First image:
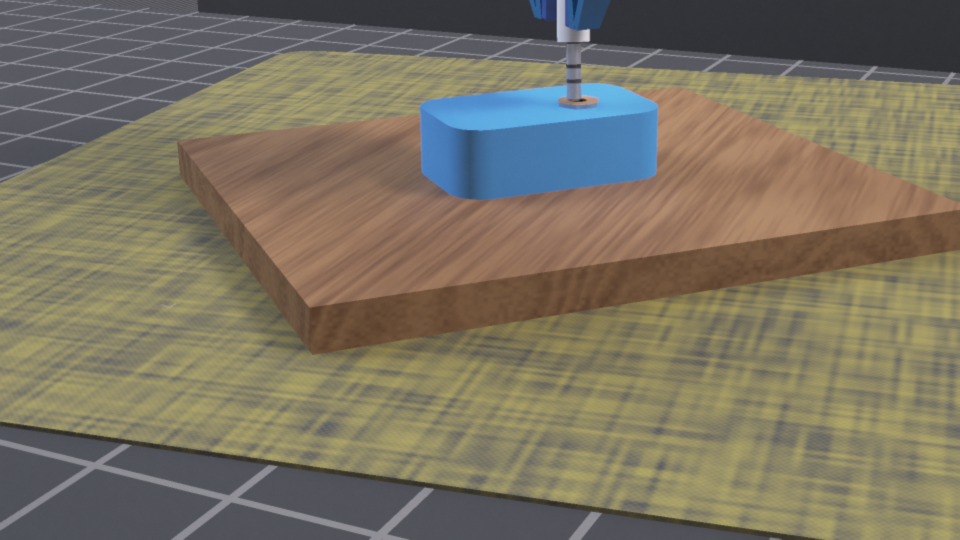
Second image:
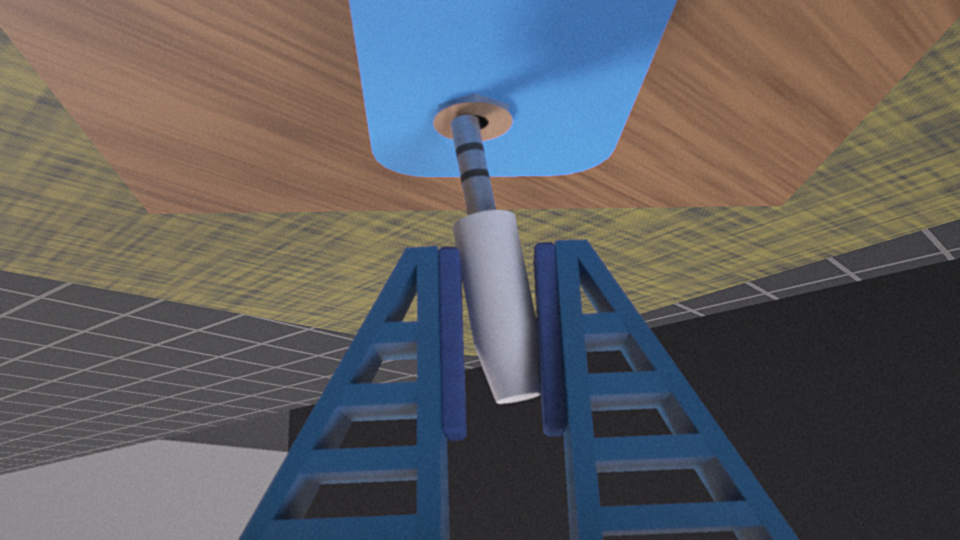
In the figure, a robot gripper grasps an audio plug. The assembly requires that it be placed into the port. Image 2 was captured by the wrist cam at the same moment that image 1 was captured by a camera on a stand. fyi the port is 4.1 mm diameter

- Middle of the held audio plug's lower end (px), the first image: [574, 100]
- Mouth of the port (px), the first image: [578, 100]
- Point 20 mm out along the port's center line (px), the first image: [579, 16]
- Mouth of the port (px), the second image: [473, 122]
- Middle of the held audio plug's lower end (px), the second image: [463, 118]
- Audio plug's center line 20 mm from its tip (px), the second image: [493, 269]
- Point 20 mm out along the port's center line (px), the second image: [478, 271]
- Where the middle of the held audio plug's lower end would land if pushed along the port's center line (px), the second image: [463, 115]
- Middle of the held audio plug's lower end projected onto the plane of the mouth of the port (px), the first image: [574, 102]
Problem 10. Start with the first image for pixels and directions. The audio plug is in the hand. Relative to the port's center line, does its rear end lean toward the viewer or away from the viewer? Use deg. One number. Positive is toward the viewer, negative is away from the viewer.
-9
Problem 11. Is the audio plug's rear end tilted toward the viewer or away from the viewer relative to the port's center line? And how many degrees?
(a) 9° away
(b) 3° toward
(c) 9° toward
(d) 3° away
a
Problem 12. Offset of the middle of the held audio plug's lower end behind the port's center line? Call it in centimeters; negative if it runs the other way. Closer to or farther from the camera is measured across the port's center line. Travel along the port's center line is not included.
-0.19
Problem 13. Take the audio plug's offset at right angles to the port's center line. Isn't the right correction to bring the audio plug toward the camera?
No
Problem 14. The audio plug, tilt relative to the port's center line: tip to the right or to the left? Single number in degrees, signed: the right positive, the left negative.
1
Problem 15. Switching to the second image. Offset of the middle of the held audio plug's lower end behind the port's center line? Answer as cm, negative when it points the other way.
-0.18
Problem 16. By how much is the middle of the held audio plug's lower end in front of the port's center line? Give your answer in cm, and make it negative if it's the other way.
0.18
